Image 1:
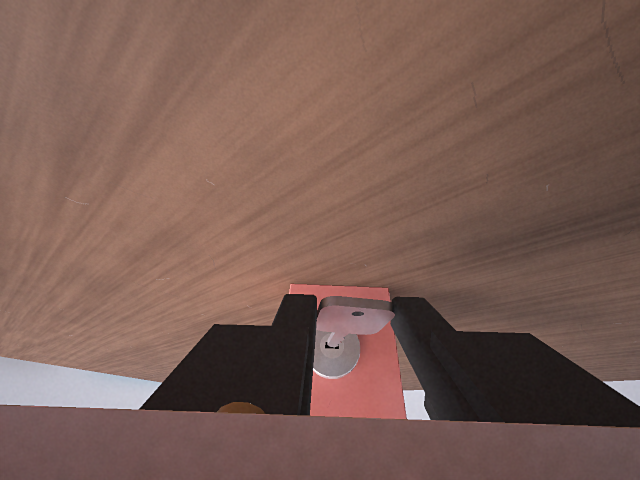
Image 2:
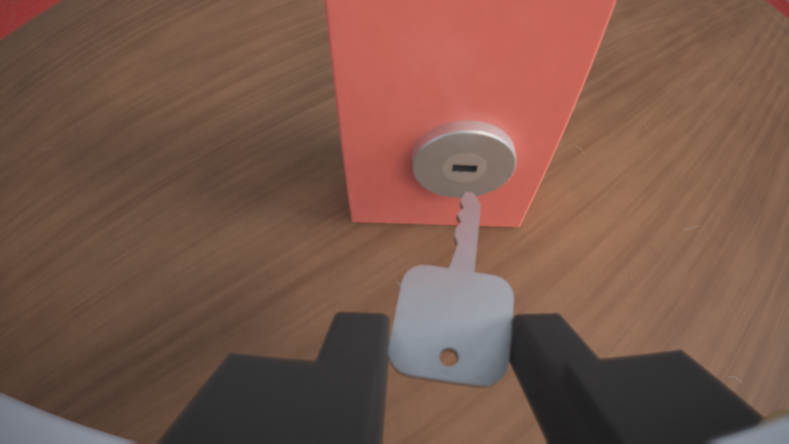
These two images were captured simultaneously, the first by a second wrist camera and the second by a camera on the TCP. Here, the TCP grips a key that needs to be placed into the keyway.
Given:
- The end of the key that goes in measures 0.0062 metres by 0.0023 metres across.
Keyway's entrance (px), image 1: (332, 345)
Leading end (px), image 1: (332, 344)
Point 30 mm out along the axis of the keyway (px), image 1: (334, 324)
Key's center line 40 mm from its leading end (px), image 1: (355, 311)
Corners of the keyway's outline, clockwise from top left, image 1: (325, 342), (338, 342), (338, 348), (325, 348)
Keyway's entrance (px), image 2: (464, 168)
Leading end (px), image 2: (469, 194)
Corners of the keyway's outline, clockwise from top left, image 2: (452, 164), (478, 165), (476, 172), (451, 171)
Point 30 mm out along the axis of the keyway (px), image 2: (472, 268)
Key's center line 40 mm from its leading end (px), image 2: (449, 349)
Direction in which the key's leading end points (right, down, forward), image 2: [0.19, -0.84, 0.52]
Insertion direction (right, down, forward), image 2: [0.03, -0.85, 0.53]
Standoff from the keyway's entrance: 11 mm
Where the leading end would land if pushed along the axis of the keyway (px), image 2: (466, 162)
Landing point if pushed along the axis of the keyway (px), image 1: (332, 350)
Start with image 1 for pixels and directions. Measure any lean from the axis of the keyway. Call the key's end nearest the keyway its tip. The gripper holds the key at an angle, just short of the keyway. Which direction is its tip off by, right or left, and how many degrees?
Left, 9 degrees
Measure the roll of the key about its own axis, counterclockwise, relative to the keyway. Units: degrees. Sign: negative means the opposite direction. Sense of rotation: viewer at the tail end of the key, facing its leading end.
1
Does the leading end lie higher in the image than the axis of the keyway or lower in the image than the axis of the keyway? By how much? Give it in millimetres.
Lower, 3 mm
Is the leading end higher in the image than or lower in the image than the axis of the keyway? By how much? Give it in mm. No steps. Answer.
Lower, 3 mm
